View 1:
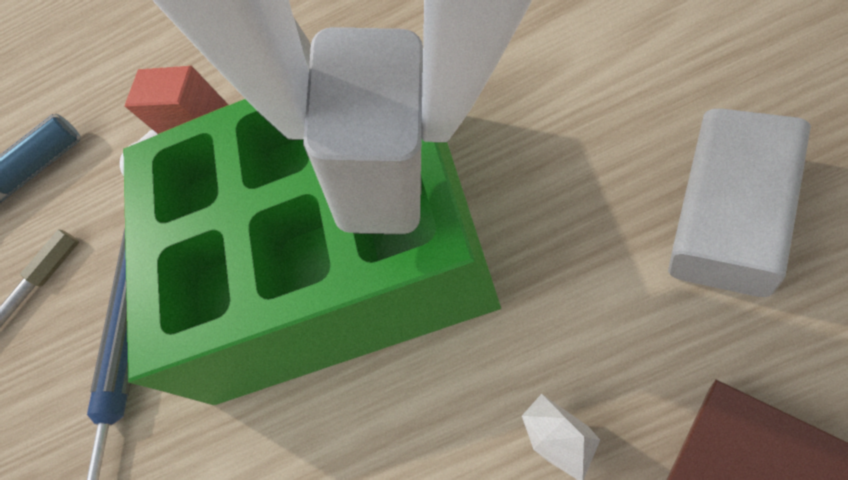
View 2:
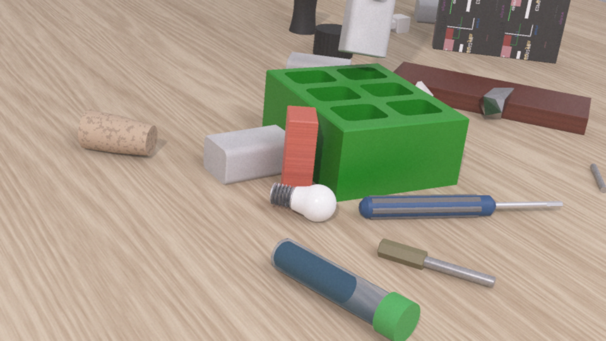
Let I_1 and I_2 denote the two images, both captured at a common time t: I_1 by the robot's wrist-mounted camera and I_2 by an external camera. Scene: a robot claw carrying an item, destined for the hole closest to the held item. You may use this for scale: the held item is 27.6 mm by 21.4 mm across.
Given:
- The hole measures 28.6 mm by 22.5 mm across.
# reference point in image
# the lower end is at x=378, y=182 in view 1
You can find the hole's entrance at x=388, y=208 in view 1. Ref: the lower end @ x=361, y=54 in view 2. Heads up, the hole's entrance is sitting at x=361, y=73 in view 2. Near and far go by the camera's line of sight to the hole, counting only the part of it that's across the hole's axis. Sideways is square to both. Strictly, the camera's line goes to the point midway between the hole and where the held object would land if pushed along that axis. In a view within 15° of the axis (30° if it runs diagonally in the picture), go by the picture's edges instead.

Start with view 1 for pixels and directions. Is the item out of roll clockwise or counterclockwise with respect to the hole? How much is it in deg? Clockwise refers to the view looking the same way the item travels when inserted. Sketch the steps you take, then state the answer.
Across its lower end, its midline runs from x=339, y=181 to x=417, y=183
Matched to the hole, that would run from x=340, y=192 to x=416, y=173
So it's rolled about 16° clockwise
So: Clockwise, 16°
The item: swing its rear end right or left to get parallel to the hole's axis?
Left
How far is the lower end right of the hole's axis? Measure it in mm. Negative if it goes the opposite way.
2.0
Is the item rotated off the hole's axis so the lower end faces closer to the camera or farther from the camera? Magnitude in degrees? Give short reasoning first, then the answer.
Lower end at x=378, y=182
30 mm back along its center line: x=370, y=129
If it were straight, that would be at x=331, y=116
The difference has a component of 29.0 px closer to the camera
At about 3.65 px/mm, that's 29.0 / 3.65 = 7.9 mm
Its rear end leans asin(7.9 / 30) = 15° that way, so its lower end points farther from the camera
So: Farther, 15°
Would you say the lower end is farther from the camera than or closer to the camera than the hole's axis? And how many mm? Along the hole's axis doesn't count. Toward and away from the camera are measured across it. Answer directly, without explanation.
Farther, 0.3 mm
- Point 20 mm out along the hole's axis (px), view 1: x=361, y=172
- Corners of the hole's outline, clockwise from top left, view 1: x=341, y=179, x=414, y=151, x=439, y=239, x=360, y=267
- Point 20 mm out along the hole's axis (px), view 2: x=365, y=42
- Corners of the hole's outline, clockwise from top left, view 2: x=333, y=69, x=372, y=66, x=390, y=77, x=350, y=80
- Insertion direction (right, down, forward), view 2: [-0.09, 0.90, 0.42]
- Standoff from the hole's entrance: 12.0 mm
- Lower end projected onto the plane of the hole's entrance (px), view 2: x=359, y=72
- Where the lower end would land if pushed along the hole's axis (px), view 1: x=393, y=203
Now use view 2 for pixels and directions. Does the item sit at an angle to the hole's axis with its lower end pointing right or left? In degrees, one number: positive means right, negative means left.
-2
